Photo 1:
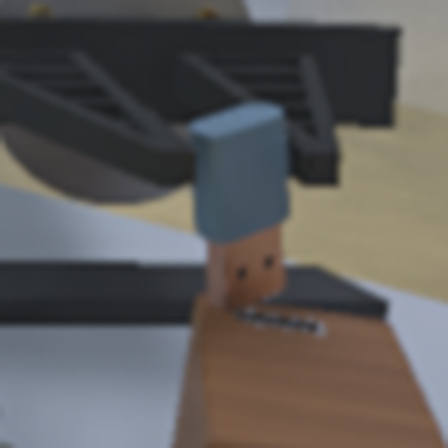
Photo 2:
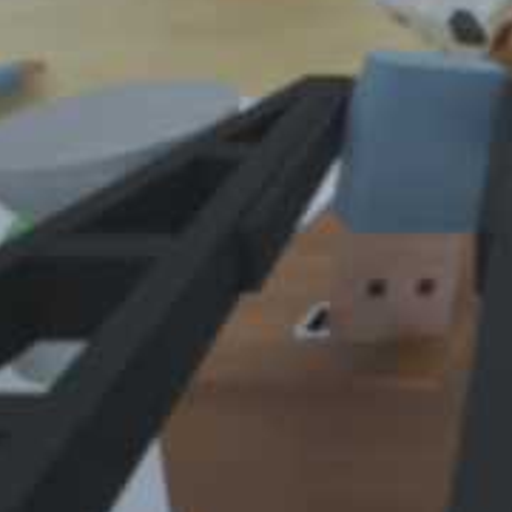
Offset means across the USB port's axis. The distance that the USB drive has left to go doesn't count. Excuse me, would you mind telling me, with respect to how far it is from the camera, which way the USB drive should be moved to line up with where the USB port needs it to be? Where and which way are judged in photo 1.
Nearer the camera
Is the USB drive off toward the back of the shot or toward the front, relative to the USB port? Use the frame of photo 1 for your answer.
Toward the back
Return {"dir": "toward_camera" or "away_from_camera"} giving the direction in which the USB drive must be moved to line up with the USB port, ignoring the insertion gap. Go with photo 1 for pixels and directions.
{"dir": "toward_camera"}
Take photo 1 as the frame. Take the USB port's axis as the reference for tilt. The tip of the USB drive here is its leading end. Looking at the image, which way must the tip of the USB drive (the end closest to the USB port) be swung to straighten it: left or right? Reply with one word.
left
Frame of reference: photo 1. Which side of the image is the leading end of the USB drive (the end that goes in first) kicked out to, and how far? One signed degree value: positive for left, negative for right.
-12°
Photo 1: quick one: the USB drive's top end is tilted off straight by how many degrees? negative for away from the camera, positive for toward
+12°
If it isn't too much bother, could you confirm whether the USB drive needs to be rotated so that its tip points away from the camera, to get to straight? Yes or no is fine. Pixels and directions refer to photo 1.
No
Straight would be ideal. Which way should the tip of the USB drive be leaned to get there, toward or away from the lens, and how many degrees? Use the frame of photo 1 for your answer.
Toward the lens, 12°
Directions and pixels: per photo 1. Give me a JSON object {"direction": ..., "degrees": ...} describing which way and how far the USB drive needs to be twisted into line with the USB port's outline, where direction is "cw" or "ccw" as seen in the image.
{"direction": "cw", "degrees": 39}
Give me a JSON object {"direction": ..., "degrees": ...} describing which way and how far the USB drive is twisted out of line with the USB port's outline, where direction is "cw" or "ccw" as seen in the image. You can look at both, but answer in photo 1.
{"direction": "ccw", "degrees": 39}
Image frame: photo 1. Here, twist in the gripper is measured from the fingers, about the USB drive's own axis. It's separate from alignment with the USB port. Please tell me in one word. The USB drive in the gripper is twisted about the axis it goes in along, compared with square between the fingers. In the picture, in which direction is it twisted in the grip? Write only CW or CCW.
CCW
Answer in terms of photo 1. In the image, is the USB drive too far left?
Yes
